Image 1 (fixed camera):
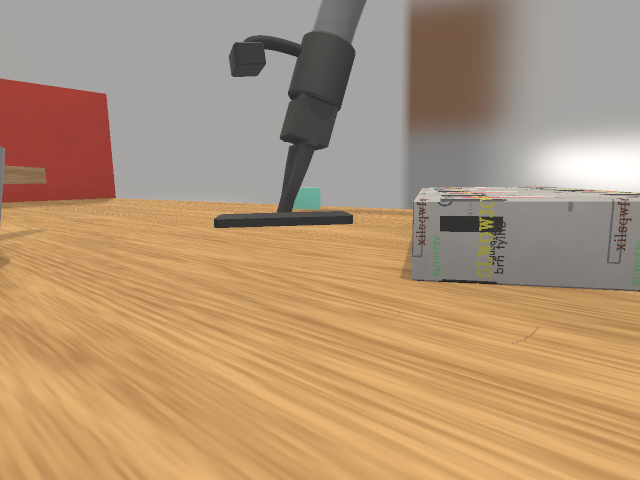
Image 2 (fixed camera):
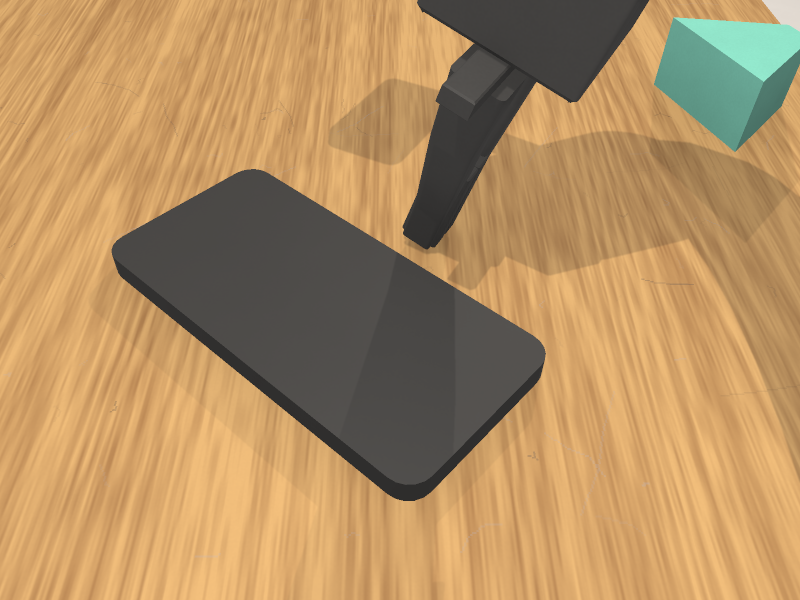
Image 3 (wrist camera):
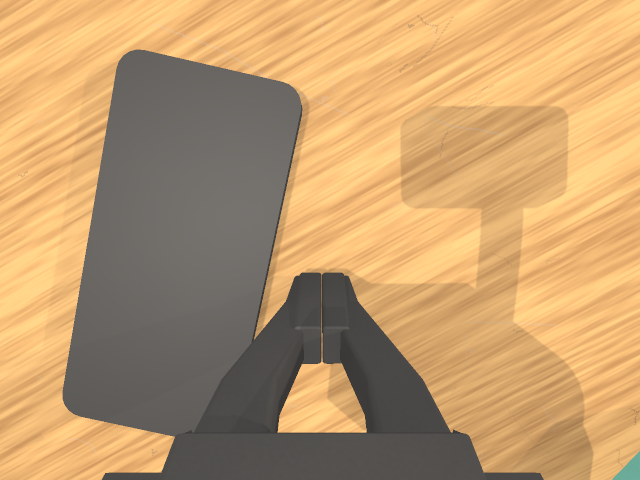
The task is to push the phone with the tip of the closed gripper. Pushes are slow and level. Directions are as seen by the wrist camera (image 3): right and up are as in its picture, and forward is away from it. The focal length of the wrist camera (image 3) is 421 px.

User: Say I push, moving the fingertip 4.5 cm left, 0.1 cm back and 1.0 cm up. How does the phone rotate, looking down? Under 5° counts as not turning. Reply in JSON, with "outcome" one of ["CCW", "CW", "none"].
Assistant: {"outcome": "none"}
